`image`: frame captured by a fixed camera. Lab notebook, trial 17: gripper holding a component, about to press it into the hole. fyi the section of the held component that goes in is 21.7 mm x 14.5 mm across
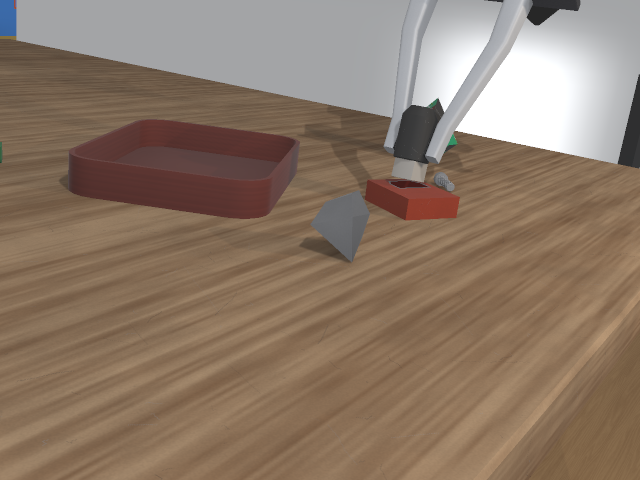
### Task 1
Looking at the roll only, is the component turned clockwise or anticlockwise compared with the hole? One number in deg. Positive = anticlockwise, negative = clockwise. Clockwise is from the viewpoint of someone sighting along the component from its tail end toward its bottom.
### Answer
29.3
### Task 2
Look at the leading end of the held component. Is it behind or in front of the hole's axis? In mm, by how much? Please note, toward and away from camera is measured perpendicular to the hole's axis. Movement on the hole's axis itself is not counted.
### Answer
Can't tell exactly from this view: probably between 10 mm in front and 3 mm behind. A closer look or another angle would help.
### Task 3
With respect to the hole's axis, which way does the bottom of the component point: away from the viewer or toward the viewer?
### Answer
toward
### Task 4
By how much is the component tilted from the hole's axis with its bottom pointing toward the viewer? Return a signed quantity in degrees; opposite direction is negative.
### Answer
11.4
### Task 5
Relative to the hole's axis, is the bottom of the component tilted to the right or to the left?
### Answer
left
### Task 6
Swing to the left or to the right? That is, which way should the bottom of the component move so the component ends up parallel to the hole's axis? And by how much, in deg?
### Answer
3.9° right
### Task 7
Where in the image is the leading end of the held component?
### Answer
(406, 179)
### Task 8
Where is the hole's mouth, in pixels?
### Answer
(407, 184)
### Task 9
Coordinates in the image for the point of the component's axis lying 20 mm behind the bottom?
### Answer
(413, 147)
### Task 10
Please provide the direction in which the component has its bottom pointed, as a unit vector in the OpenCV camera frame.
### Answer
[-0.21, 0.97, 0.12]
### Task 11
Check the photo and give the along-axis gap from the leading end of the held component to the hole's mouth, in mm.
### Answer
3
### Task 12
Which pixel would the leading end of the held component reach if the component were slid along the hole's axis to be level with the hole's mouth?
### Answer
(405, 184)
